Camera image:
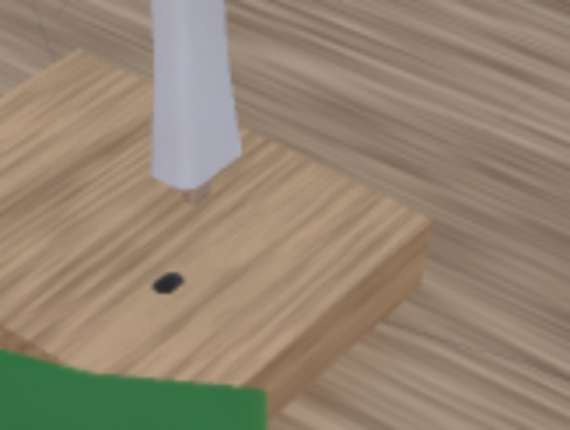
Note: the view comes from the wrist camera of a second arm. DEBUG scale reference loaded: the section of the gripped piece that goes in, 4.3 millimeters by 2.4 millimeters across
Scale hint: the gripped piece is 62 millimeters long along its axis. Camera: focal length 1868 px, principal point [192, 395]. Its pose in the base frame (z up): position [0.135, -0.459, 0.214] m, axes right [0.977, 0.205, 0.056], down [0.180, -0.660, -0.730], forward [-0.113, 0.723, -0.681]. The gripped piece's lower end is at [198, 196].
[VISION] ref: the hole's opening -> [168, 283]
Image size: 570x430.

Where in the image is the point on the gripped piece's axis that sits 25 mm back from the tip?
[189, 34]

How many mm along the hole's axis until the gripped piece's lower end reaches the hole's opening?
11.7 mm

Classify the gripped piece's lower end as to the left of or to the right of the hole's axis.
Right

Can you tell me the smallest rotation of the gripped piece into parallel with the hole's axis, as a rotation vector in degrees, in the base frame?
[-1, 6, 0]

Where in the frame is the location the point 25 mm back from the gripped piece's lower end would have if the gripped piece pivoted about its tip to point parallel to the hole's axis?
[210, 35]

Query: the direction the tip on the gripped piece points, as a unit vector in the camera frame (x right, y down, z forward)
[0.05, 0.73, 0.68]

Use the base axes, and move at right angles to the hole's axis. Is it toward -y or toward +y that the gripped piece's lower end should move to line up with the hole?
-y

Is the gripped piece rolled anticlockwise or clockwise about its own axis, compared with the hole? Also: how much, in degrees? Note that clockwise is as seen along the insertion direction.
Unclear from this view: probably between 19 degrees clockwise and 21 degrees anticlockwise. I'd look again from closer, or from another side.

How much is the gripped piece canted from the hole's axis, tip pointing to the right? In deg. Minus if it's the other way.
6

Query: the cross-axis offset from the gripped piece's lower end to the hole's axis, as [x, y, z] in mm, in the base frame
[-2.5, -5.0, 0.0]

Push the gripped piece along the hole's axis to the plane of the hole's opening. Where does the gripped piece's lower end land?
[193, 264]

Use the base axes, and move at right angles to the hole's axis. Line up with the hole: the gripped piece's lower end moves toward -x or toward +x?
-x

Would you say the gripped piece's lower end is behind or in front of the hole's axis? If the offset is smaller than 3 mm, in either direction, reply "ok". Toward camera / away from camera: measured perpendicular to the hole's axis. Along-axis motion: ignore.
Behind

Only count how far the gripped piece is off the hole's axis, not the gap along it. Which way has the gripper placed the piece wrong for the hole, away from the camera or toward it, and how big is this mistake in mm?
Away from the camera, 4.5 mm.

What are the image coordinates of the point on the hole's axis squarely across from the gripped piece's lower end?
[172, 215]

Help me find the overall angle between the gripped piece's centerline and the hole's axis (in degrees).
6 degrees

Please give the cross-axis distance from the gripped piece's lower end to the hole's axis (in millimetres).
5.5 mm
